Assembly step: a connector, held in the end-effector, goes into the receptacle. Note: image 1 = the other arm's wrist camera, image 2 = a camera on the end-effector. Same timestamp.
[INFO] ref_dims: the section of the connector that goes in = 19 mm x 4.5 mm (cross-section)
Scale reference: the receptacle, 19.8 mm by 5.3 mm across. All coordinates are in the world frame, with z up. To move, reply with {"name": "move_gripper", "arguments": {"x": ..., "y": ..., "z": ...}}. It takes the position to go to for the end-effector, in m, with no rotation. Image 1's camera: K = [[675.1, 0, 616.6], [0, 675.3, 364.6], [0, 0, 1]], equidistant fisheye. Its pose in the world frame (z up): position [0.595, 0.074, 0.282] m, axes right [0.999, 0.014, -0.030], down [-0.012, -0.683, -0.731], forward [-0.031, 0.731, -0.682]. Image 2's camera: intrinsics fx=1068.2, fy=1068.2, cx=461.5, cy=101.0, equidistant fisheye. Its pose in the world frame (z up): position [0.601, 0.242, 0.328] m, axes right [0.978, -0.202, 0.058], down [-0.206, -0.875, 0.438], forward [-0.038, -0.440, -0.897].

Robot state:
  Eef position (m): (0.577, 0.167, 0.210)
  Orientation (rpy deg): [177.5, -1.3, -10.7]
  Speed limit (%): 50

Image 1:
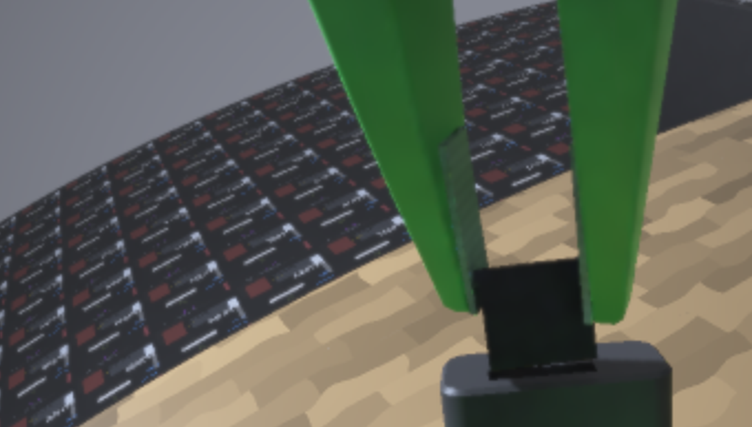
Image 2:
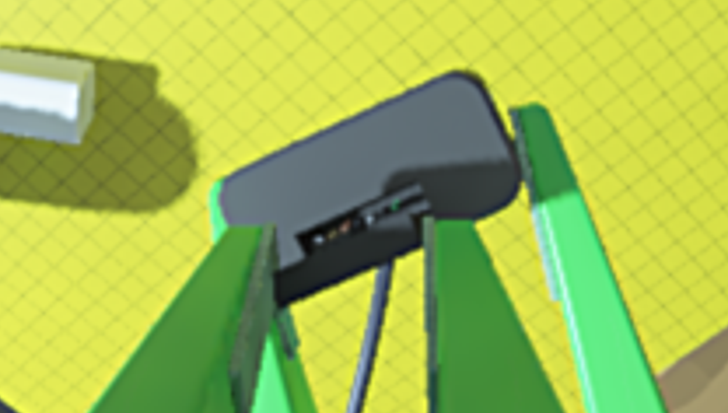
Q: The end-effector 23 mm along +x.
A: {"name": "move_gripper", "arguments": {"x": 0.600, "y": 0.167, "z": 0.210}}

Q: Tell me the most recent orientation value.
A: [177.5, -1.3, -10.7]

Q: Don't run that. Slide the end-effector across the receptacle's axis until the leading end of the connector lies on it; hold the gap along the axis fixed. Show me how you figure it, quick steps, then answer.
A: Now at (0.577, 0.167, 0.210)
Move by (-0.001, 0.003, -0.001)
x: 0.577 - 0.001 = 0.576
y: 0.167 + 0.003 = 0.170
z: 0.210 - 0.001 = 0.209
Final answer: {"name": "move_gripper", "arguments": {"x": 0.576, "y": 0.170, "z": 0.209}}
